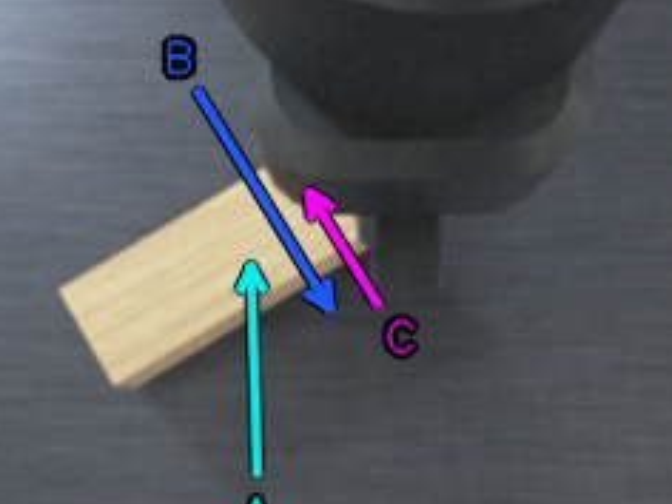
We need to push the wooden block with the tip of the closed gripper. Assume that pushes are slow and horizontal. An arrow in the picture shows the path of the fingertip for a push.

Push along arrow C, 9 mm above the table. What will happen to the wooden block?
It slides, and turns counterclockwise by about 35° (seen from above).
